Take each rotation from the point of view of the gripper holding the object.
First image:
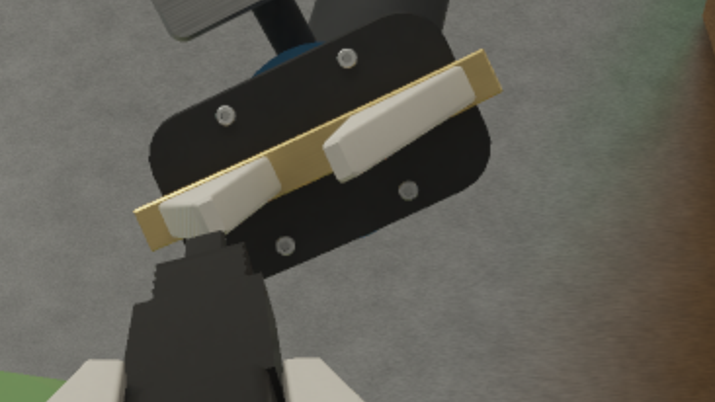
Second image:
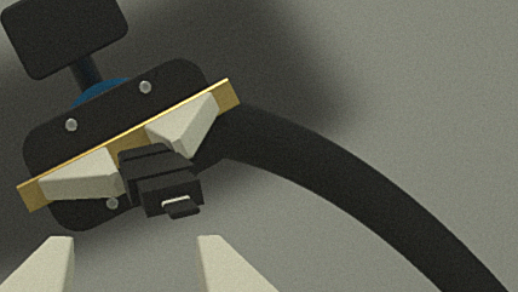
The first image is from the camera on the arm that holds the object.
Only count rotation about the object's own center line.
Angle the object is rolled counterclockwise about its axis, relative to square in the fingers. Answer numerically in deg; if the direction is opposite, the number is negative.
15
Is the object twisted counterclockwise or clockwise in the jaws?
counterclockwise
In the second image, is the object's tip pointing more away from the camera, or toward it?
toward
